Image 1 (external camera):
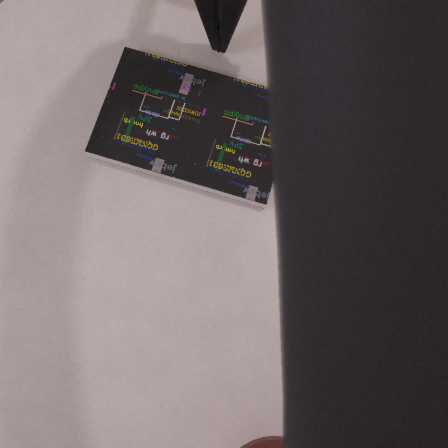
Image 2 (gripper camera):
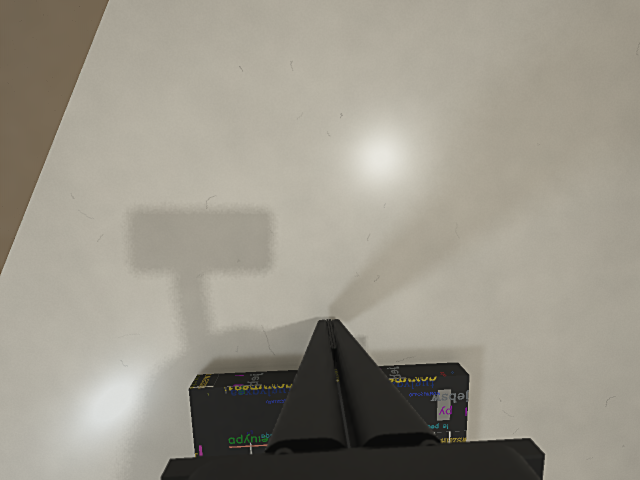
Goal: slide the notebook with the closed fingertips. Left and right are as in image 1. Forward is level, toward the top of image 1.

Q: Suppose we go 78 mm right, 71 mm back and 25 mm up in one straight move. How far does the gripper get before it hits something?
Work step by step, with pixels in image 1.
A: Path of the gripper's tip: [220, 47] to [320, 112]
Height above the table: 5 mm to 31 mm
Nothing is in the way.
Answer: All the way
